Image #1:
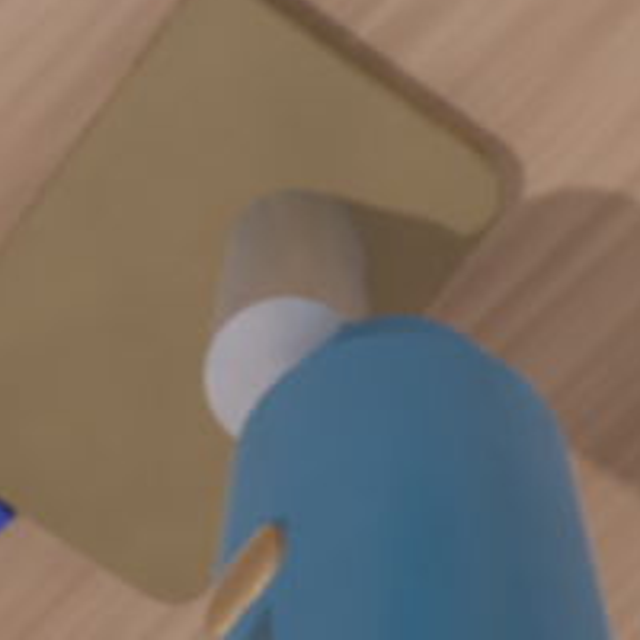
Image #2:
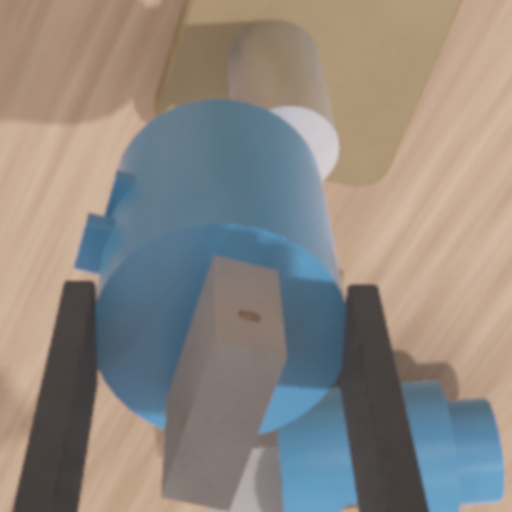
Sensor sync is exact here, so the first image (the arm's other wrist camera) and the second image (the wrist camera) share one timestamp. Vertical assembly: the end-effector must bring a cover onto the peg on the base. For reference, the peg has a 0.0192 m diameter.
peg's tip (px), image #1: (287, 376)
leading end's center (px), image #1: (396, 411)
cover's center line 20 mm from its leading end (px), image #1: (402, 538)
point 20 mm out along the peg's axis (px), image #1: (282, 476)
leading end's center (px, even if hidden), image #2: (217, 162)
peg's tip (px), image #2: (286, 151)
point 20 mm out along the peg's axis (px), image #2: (296, 215)
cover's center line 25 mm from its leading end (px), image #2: (218, 232)
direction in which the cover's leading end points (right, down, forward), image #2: [-0.03, -0.39, 0.92]
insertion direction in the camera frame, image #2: [-0.05, -0.50, 0.86]
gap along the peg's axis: 1.7 mm
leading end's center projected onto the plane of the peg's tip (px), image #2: (217, 157)
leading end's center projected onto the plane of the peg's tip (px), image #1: (395, 403)
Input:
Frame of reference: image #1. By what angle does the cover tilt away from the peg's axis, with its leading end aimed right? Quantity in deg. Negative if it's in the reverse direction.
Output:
1.3
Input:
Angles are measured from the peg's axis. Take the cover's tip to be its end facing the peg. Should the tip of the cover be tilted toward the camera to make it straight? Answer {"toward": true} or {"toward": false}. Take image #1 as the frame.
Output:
{"toward": false}
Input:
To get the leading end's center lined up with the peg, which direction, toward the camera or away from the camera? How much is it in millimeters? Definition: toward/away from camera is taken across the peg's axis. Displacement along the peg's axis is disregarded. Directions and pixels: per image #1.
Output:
toward, 3.7 mm
